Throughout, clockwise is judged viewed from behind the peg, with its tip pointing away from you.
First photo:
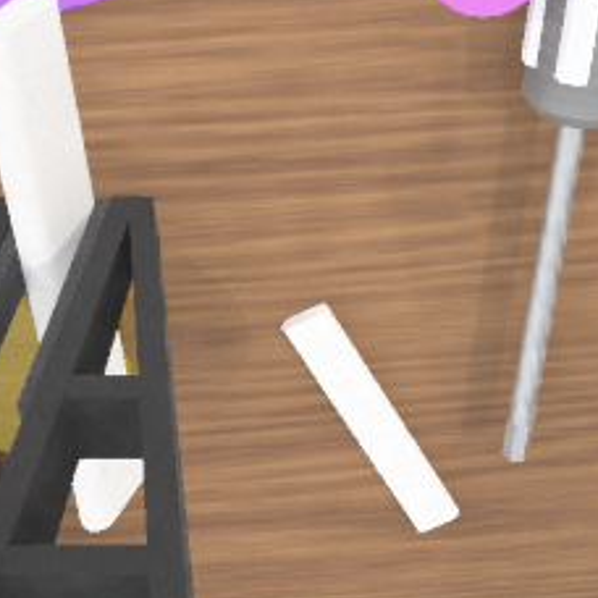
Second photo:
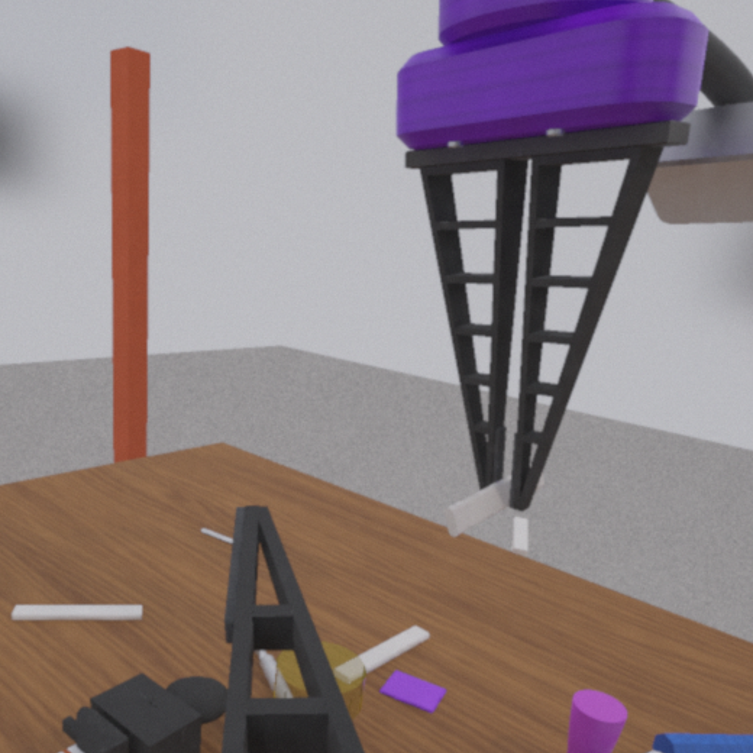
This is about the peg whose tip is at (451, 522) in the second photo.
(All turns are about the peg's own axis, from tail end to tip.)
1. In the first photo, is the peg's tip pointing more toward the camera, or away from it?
away
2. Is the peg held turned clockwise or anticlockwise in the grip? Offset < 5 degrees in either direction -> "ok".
clockwise
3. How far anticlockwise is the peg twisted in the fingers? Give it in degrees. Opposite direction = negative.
-19
